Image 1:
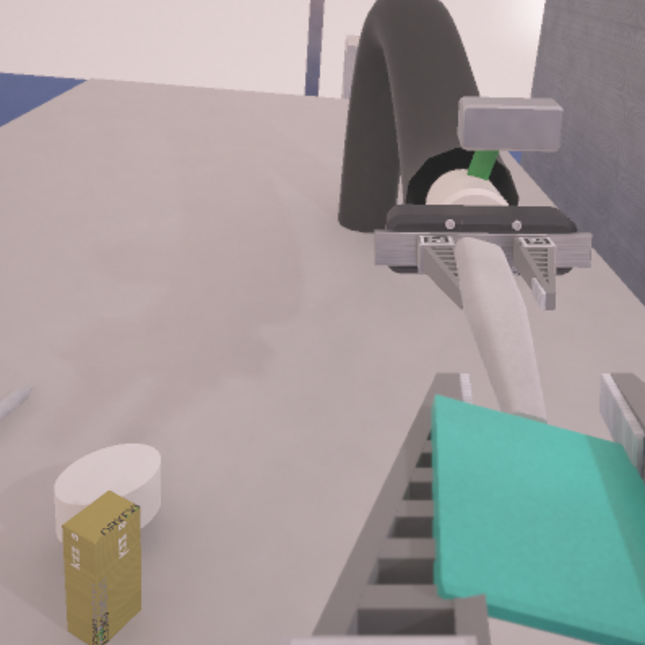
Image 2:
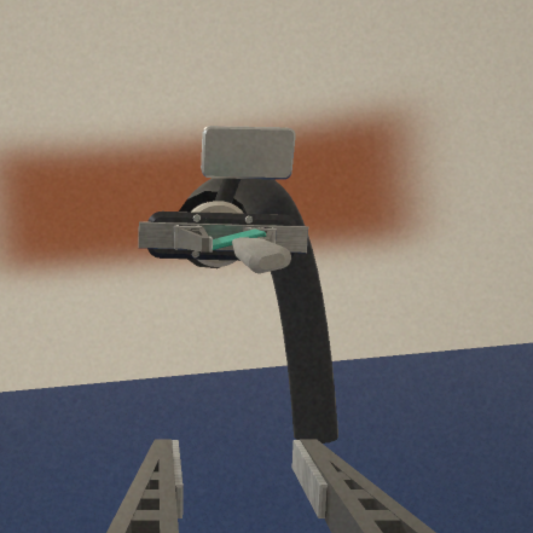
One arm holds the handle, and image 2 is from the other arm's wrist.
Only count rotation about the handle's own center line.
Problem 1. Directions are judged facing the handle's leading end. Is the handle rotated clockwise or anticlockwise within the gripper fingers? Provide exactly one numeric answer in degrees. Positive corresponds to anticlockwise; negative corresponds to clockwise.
16

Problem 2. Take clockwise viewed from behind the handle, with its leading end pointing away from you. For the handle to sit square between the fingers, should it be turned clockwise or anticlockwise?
Anticlockwise

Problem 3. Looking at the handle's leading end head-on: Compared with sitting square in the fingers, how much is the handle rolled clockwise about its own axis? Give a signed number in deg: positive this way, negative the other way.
-16

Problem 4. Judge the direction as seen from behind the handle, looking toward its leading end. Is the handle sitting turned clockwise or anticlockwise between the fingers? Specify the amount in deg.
Clockwise, 16°
